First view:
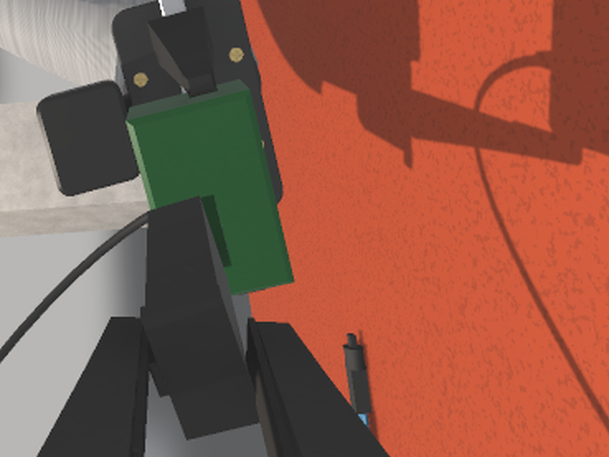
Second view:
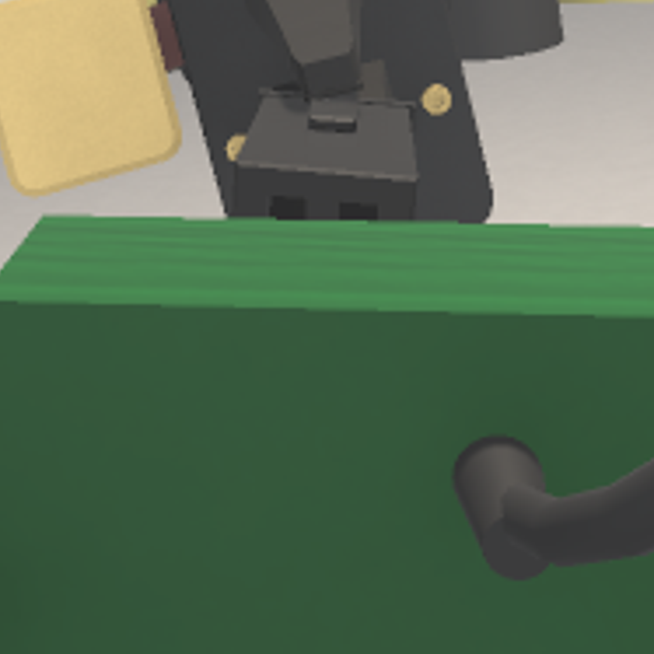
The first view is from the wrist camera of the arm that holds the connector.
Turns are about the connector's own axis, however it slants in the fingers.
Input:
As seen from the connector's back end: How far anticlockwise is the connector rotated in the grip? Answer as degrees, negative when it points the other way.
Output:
18
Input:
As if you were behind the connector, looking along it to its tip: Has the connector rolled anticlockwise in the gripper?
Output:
Yes
